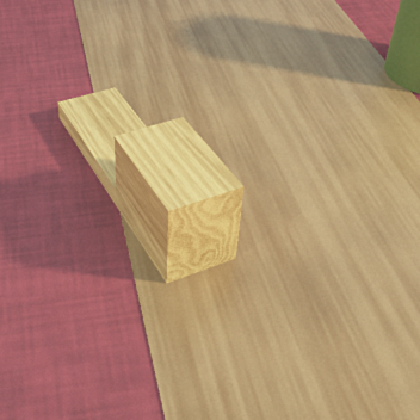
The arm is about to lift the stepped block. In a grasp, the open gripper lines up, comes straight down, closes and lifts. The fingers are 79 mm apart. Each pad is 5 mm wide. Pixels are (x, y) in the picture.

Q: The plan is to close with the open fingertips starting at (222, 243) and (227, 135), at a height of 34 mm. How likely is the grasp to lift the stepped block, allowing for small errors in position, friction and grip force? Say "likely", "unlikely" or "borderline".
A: unlikely
